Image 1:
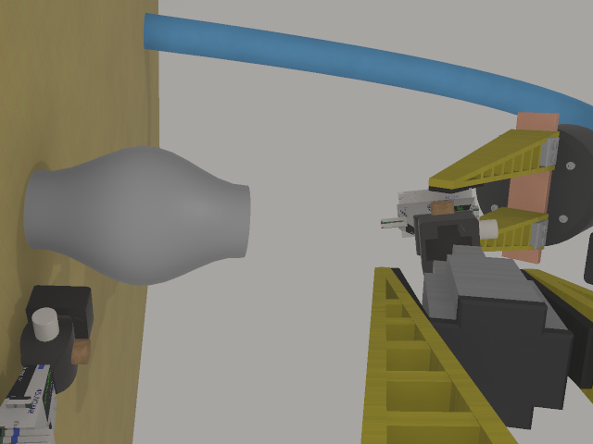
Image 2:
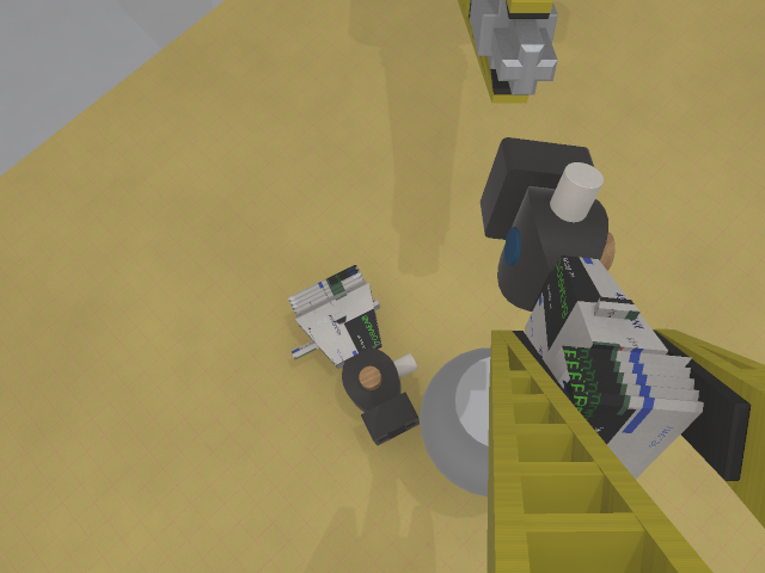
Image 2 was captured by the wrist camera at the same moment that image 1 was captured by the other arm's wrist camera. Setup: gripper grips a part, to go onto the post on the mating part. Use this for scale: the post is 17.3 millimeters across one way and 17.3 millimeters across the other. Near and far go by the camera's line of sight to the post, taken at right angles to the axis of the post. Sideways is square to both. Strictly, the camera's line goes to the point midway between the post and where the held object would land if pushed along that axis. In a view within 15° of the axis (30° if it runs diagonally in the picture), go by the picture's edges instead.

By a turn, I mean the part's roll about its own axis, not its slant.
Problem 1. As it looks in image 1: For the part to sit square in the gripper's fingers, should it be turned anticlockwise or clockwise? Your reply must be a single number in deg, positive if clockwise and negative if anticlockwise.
8

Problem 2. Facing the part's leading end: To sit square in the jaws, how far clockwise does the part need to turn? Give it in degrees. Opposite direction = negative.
8

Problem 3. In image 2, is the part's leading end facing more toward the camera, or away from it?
away
